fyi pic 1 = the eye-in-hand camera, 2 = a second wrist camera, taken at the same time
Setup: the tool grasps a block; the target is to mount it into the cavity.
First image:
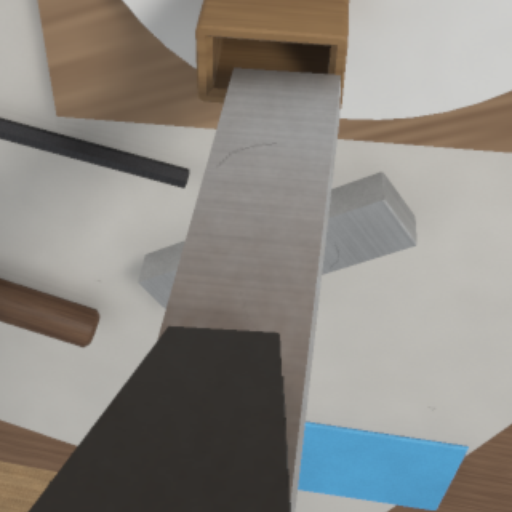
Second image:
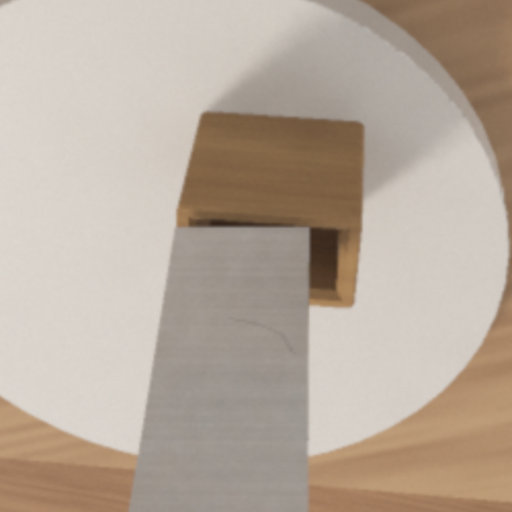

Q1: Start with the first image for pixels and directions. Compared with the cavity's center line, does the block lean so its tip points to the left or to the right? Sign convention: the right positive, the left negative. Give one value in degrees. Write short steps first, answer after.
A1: Tip at (287, 91)
30 mm back along its center line: (260, 232)
If it were straight, that would be at (272, 233)
The difference has a component of 11.7 px to the left
At about 7.34 px/mm, that's 11.7 / 7.34 = 1.6 mm
Its tail end leans asin(1.6 / 30) = 3° that way, so its tip points to the right
Answer: 3
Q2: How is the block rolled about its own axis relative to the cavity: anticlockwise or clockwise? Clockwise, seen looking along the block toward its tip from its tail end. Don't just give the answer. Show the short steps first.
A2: Across its tip, its midline runs from (238, 87) to (337, 94)
Matched to the cavity, that would run from (238, 85) to (337, 96)
So it's rolled about 3° anticlockwise
Answer: anticlockwise
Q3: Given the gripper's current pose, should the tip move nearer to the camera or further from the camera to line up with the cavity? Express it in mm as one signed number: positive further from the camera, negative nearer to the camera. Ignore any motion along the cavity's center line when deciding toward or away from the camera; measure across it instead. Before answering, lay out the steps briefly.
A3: The first image: tip at (287, 91), cavity at (270, 71)
The second image: tip at (243, 252), cavity at (267, 260)
Let g be the gap along the axis, d the offset away from the first image's camera, and s the offset to the right in the first image
s ≈ 3.3 mm
In the first image it looks 2.8 mm out along the axis: 0.63 g + 0.77 d - 0.01 s = 2.8
In the second image it looks -0.7 mm out along the axis: 0.65 g - 0.76 d + 0.01 s = -0.7
Solving: g = 1.6 mm, d = 2.4 mm
Answer: -2.4
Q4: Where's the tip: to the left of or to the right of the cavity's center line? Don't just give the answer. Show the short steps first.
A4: Tip at (287, 91), cavity at (270, 71)
Gap along the axis ≈ 1.7 mm
Pushed straight in, it lands at (288, 84)
Its miss has a component of 19.9 px to the right
Scale that way ≈ 6.06 px/mm
Offset = 19.9 / 6.06 = 3.3 mm
Answer: right
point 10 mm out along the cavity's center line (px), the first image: (264, 111)
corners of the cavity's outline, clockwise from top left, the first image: (211, 40), (330, 49), (326, 100), (212, 91)
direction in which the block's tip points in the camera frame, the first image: [0.14, -0.58, 0.80]
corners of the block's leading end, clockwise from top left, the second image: (178, 228), (305, 228), (305, 275), (183, 275)
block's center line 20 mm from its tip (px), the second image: (234, 363)
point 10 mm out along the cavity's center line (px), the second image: (260, 311)
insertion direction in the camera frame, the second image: [0.09, -0.59, 0.80]
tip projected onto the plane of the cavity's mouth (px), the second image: (244, 243)
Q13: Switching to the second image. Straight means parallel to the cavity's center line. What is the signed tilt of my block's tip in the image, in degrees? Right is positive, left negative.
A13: -3°
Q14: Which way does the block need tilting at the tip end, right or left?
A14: Right
